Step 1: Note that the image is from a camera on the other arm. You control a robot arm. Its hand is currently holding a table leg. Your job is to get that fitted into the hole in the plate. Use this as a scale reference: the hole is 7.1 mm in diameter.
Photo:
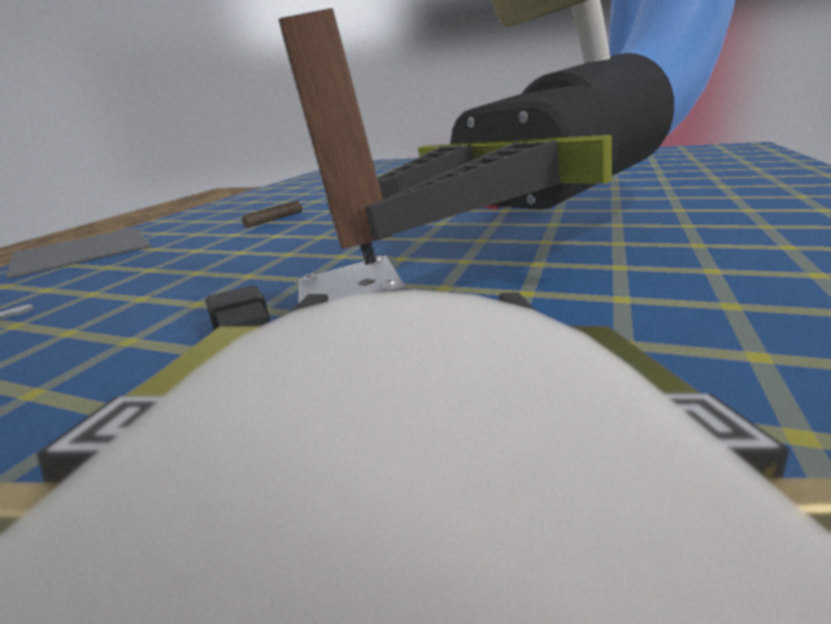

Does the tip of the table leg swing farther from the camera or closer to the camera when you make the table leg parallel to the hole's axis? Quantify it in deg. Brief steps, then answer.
If it were straight, the table leg would be seen about 71° from end-on
It's seen about 80° from end-on
Its rear end leans 80 - 71 = 9° farther from the camera, so its tip points closer to the camera
Answer: 9° farther
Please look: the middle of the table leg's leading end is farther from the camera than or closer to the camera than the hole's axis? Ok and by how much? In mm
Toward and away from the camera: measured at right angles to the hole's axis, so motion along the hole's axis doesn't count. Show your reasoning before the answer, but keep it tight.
Tip at x=371, y=263, hole at x=367, y=281
Gap along the axis ≈ 7.0 mm
Pushed straight in, it lands at x=374, y=278
Its miss has a component of 1.6 px farther from the camera
Scale that way ≈ 0.83 px/mm
Offset = 1.6 / 0.83 = 1.9 mm
Answer: 1.9 mm farther
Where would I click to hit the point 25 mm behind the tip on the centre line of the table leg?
x=355, y=205
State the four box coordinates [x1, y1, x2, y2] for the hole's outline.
[359, 278, 375, 285]
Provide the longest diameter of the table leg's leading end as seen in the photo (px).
14
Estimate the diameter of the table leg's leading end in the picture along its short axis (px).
2
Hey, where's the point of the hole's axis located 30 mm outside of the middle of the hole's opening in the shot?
x=349, y=214
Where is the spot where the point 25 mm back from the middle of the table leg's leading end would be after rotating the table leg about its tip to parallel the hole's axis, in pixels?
x=356, y=206
